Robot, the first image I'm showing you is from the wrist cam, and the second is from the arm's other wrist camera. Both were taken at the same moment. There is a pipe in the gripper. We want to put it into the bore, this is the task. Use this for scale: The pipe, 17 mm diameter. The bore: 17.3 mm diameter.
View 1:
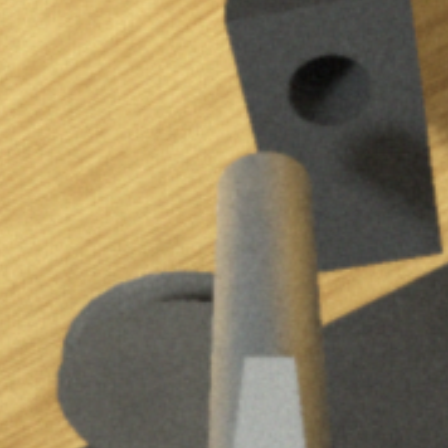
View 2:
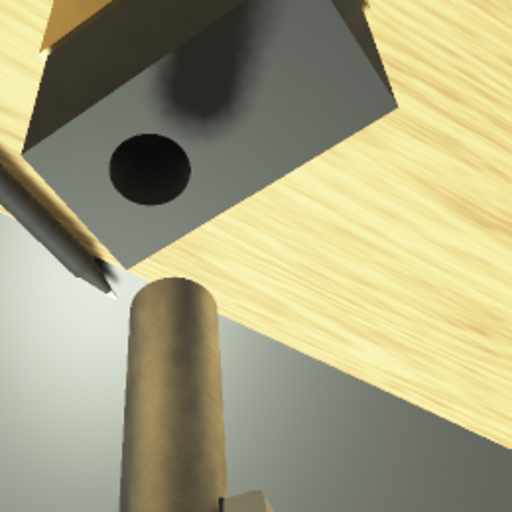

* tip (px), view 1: (264, 189)
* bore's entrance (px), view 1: (329, 91)
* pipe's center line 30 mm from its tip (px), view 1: (267, 307)
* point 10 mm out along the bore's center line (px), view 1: (332, 118)
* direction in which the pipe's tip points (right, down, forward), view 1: [-0.01, -0.65, 0.76]
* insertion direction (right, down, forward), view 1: [-0.01, -0.64, 0.77]
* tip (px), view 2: (173, 312)
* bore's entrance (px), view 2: (149, 170)
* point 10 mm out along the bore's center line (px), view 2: (148, 195)
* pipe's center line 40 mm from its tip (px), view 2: (174, 462)
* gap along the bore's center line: 33 mm
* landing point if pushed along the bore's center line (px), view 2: (175, 221)
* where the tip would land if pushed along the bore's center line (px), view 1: (262, 90)

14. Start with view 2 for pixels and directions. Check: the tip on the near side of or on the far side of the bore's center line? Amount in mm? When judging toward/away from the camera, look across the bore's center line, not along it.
far side, 12 mm

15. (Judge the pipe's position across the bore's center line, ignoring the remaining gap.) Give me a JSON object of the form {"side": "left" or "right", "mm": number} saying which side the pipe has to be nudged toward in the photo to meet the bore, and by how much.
{"side": "left", "mm": 6}

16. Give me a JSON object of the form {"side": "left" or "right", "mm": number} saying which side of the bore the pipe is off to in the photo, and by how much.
{"side": "right", "mm": 6}
